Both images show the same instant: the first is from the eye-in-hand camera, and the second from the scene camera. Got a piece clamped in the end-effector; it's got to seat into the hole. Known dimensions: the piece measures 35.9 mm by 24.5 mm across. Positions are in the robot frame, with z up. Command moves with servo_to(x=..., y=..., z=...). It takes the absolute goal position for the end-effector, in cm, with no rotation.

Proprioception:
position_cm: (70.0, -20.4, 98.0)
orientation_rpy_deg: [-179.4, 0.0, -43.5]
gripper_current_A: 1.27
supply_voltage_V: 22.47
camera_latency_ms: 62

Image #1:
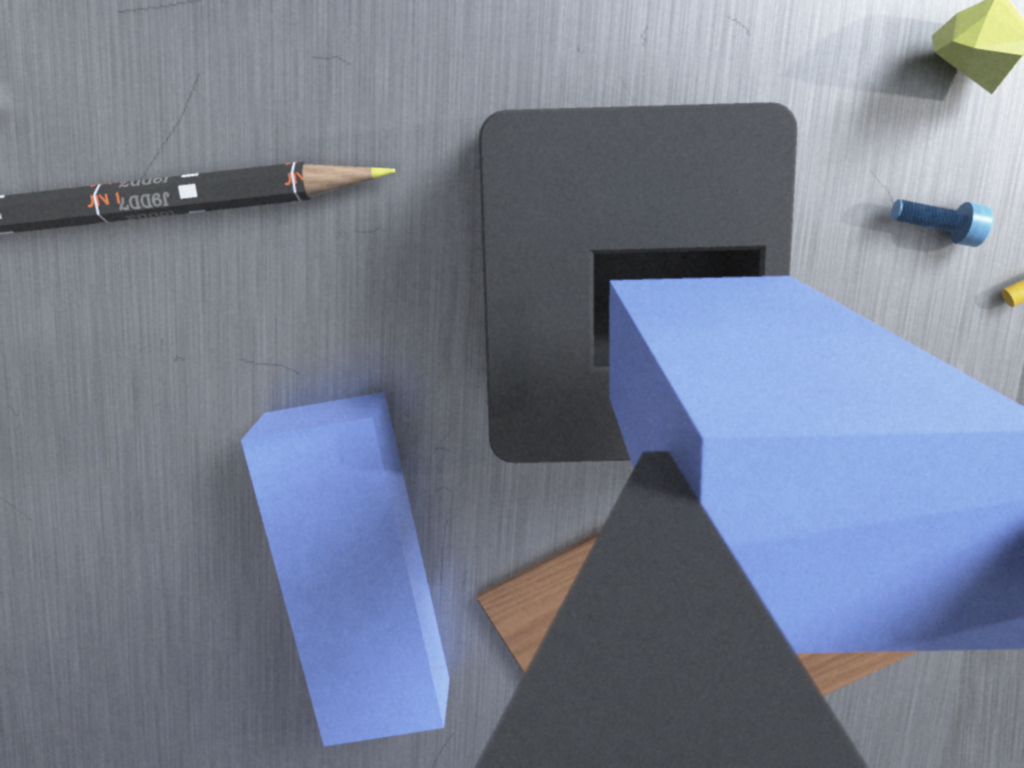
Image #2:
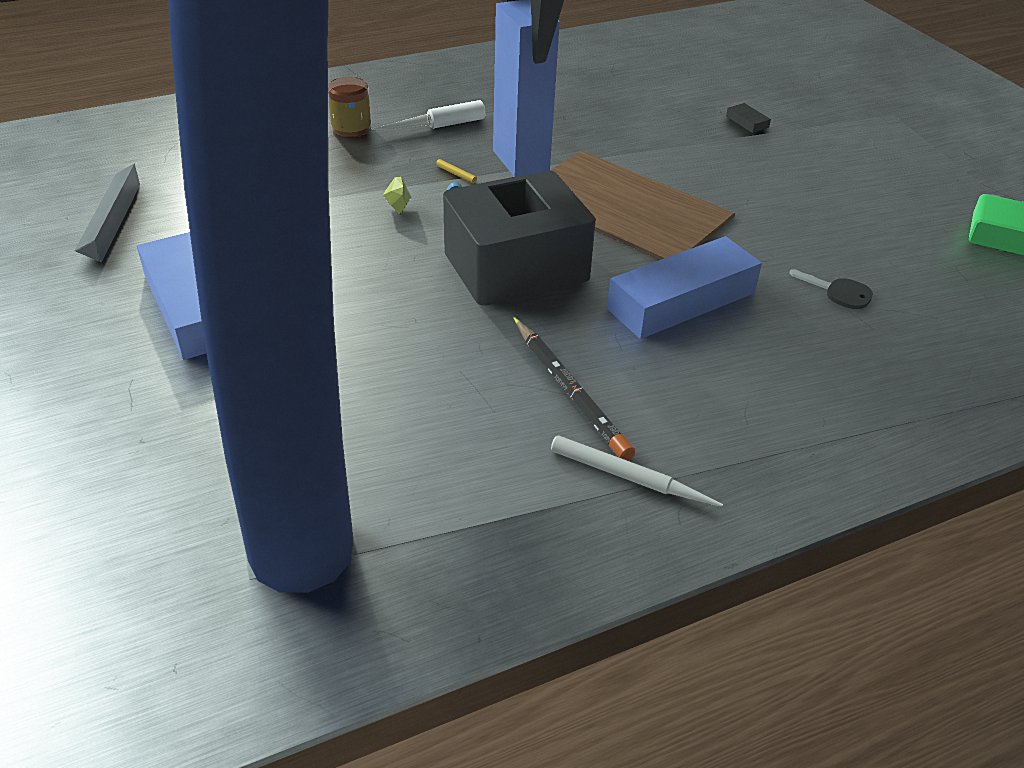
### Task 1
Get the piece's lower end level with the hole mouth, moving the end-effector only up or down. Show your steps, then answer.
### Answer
Now at (70.0, -20.4, 98.0)
Move by (0.0, 0.0, -2.8)
x: 70.0 + 0.0 = 70.0
y: -20.4 + 0.0 = -20.4
z: 98.0 - 2.8 = 95.2
Answer: servo_to(x=70.0, y=-20.4, z=95.2)
